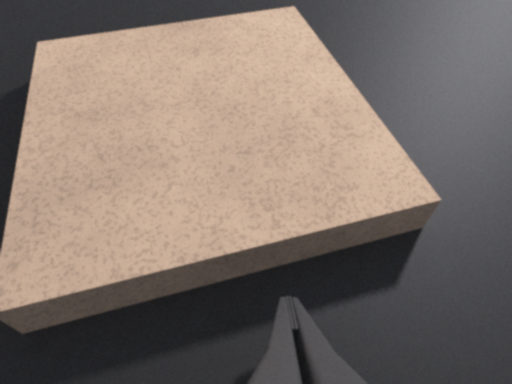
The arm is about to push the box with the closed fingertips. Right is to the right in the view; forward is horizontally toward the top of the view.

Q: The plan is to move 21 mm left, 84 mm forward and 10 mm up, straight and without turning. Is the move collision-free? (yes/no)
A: no
